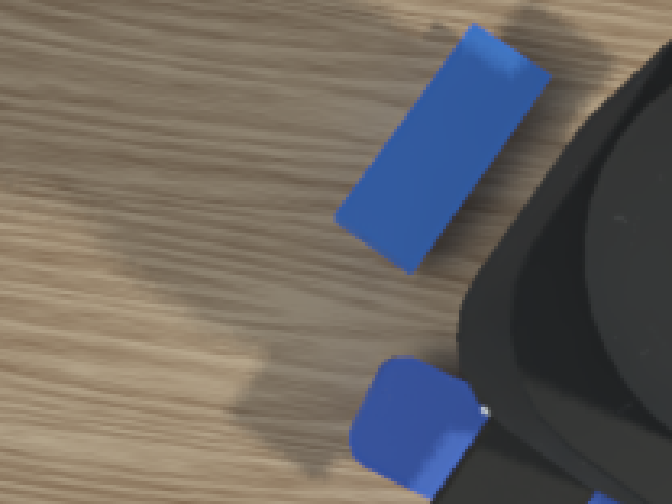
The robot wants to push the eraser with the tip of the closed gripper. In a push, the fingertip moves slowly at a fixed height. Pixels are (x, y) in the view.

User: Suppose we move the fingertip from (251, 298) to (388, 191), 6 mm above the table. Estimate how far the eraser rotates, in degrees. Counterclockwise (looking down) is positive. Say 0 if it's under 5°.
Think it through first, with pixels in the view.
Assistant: In the view, it goes mostly right.
The center of mass is at (441, 150).
The push's line passes through the center of mass.
Pushing right, through the center of mass, slides it with almost no turn.
Answer: 0
